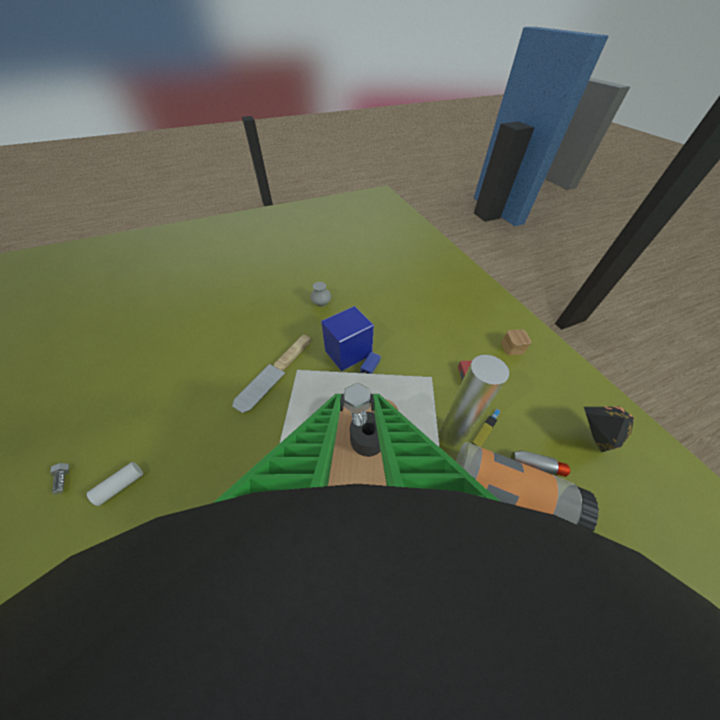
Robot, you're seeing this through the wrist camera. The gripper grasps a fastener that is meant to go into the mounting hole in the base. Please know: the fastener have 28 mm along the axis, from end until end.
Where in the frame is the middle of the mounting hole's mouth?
(368, 428)
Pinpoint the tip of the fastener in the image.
(359, 419)
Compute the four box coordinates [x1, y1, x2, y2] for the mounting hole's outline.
[361, 422, 375, 434]
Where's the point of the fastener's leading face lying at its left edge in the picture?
(352, 419)
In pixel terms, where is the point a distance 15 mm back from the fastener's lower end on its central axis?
(358, 407)
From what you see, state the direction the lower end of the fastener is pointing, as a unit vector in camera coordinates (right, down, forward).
[0.04, 0.58, 0.81]
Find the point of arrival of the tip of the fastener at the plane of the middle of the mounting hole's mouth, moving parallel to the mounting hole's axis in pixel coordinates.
(359, 430)
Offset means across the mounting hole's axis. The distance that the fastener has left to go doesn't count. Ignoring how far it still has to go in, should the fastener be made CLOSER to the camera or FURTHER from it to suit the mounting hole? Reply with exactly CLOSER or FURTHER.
FURTHER
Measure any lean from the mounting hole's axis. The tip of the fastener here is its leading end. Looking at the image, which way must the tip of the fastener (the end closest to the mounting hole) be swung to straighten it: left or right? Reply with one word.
left
